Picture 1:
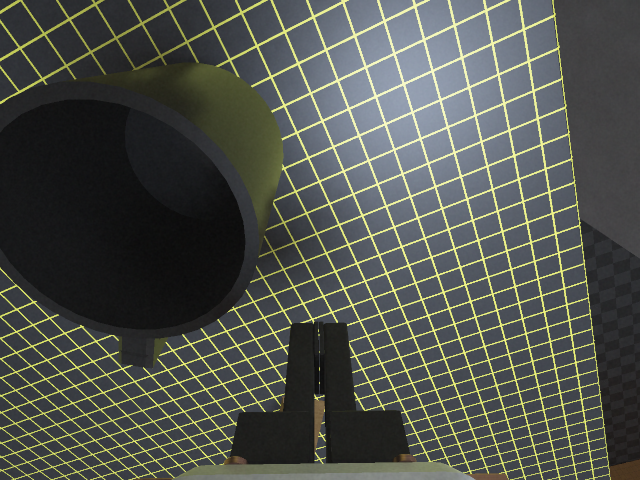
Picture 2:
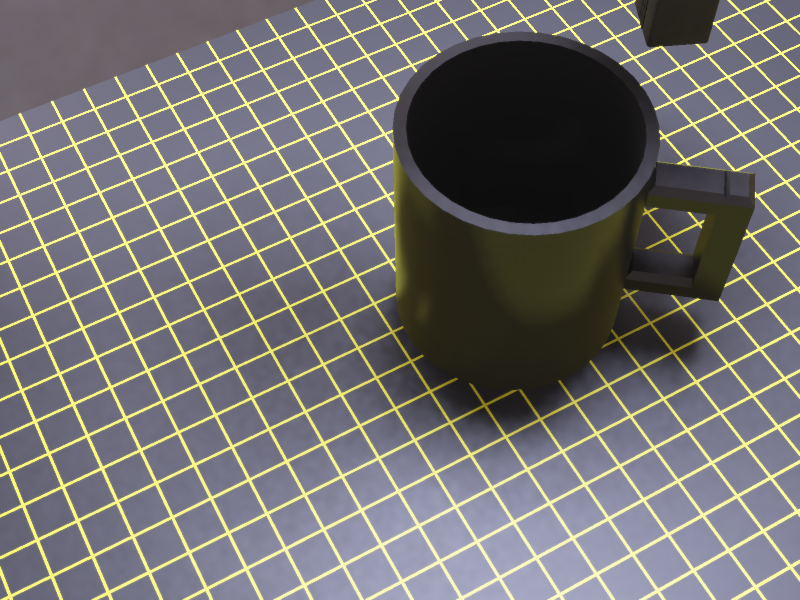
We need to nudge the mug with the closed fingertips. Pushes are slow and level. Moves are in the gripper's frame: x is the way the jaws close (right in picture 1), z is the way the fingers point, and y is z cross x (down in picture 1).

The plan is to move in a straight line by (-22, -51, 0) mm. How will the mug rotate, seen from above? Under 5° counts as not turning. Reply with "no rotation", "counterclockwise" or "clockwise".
counterclockwise

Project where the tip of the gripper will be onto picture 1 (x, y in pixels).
(241, 208)

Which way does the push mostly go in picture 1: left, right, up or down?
up

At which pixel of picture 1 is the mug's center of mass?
(176, 191)

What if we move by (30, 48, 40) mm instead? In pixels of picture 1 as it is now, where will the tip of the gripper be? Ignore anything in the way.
(378, 355)

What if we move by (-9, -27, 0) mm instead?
(291, 278)

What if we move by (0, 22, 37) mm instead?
(318, 321)
